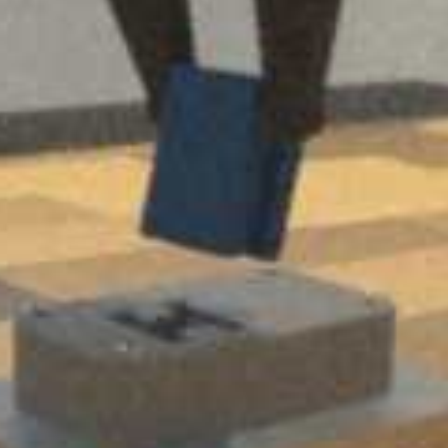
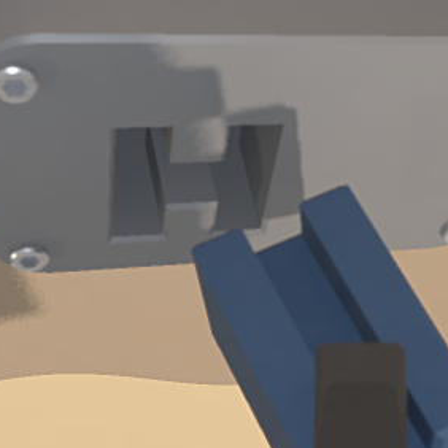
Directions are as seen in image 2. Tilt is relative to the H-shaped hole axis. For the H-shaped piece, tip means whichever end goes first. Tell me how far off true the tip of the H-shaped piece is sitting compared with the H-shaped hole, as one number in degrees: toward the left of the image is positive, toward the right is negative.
13.0°
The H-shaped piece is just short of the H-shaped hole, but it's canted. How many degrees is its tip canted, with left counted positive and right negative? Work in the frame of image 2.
+13.0°
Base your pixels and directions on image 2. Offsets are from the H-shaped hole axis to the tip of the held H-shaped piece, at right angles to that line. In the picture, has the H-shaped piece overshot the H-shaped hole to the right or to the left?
It has overshot to the right.
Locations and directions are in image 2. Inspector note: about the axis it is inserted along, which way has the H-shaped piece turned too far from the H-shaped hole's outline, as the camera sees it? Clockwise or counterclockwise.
counterclockwise
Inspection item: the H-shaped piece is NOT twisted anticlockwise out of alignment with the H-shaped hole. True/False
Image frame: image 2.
False
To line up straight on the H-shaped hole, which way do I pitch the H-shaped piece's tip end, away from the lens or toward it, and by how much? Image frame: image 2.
Away from the lens, 3.2°
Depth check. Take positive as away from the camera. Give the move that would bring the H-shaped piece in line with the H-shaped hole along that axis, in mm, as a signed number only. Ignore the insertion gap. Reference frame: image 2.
-1.0
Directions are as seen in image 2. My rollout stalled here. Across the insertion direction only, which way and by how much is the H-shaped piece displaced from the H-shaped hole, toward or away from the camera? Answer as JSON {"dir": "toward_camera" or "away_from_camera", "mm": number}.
{"dir": "away_from_camera", "mm": 1.0}
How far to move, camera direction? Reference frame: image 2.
1.0 mm toward the camera.
